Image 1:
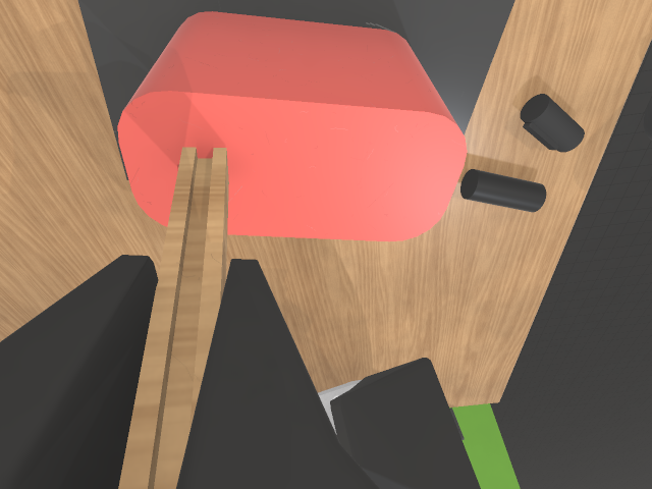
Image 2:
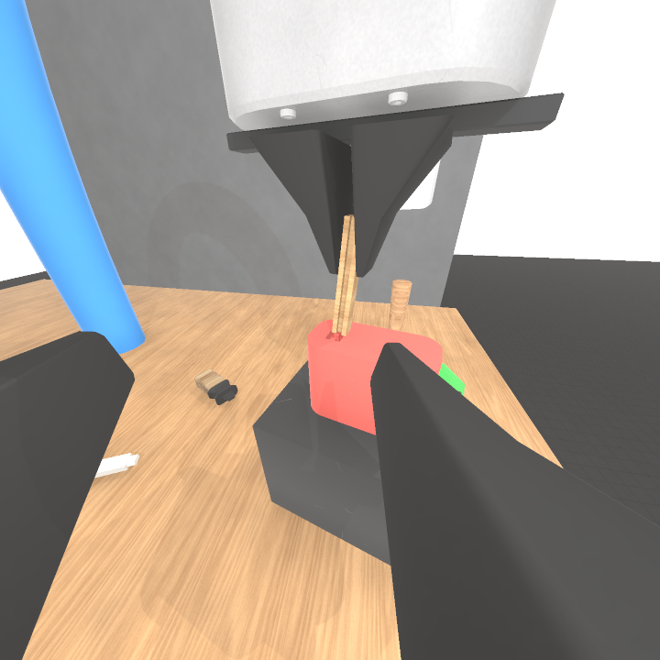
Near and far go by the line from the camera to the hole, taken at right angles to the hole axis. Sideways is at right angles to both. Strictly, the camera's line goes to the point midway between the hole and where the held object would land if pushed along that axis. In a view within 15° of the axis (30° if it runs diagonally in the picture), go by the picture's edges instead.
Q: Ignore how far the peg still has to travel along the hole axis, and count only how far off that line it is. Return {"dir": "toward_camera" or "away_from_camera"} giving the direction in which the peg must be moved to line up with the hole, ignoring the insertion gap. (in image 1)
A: {"dir": "away_from_camera"}

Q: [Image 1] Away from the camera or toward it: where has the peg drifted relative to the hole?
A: Toward it

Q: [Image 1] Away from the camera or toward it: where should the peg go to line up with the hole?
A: Away from it

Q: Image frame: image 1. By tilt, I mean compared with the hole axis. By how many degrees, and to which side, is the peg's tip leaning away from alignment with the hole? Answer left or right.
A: 5.4 degrees, left
